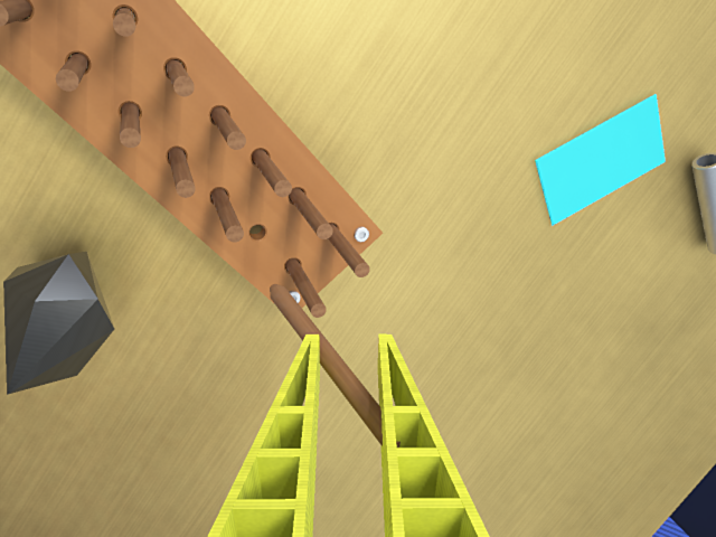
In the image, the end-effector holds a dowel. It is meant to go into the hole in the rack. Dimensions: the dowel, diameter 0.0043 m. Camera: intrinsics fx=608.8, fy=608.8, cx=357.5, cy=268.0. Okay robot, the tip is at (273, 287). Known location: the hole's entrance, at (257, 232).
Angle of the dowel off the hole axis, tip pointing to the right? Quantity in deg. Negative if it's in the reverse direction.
-8

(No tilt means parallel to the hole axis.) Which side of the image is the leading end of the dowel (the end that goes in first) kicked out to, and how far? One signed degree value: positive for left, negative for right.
8°

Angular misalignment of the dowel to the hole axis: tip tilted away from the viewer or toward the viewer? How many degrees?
16 degrees toward

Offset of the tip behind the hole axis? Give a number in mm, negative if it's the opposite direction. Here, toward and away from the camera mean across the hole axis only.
-3.0

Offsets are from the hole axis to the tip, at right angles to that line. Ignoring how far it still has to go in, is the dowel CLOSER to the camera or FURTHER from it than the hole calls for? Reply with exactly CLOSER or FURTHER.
CLOSER

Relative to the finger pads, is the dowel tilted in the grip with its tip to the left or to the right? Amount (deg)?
31 degrees left
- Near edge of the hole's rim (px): (254, 226)
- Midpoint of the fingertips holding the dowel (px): (348, 350)
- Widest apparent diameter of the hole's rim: 16 px
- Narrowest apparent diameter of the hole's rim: 15 px
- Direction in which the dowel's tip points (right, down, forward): [-0.52, -0.54, 0.66]
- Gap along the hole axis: 41.0 mm
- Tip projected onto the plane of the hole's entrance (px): (245, 228)
